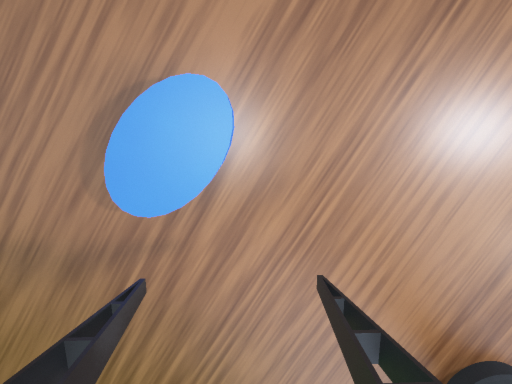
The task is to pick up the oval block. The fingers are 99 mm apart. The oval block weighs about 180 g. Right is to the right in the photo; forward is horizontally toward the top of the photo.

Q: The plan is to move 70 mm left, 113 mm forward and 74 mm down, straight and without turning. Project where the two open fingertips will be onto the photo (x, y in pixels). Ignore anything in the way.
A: (72, 95) and (206, 94)

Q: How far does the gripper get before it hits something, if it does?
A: About 135 mm

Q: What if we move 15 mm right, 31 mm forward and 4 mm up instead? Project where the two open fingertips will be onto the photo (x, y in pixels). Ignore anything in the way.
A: (166, 236) and (347, 233)

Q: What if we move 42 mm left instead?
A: (72, 286) and (245, 282)
